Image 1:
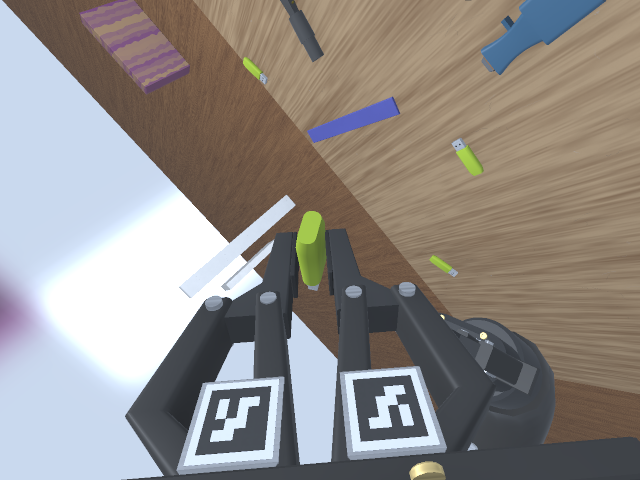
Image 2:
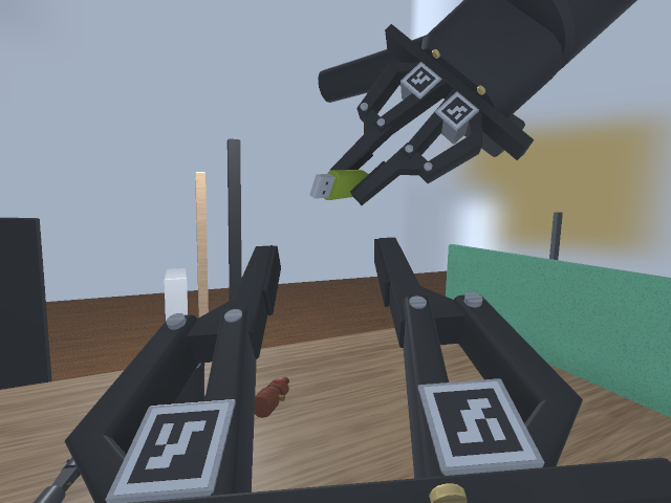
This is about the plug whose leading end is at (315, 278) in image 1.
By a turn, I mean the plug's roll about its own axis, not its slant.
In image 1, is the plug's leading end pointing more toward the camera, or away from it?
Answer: away

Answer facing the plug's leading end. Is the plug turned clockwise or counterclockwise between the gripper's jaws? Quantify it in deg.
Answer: counterclockwise, 17°

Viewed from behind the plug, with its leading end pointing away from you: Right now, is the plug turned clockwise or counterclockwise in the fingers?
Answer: clockwise
